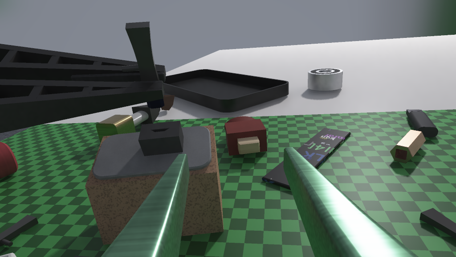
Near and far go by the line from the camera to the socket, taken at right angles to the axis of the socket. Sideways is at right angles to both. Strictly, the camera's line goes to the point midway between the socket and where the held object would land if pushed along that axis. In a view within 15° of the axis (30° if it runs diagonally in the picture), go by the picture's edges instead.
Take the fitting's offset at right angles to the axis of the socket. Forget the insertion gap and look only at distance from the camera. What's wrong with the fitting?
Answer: Too far from the camera.
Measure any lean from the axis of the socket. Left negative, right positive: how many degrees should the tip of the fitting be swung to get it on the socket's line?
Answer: 2°
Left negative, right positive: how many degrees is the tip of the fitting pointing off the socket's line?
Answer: -2°
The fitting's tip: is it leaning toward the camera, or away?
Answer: away
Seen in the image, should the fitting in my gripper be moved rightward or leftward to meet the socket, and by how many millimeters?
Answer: Leftward, 1 mm
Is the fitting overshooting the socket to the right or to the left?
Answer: right
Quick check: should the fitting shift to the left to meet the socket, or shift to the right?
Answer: It should shift to the left.
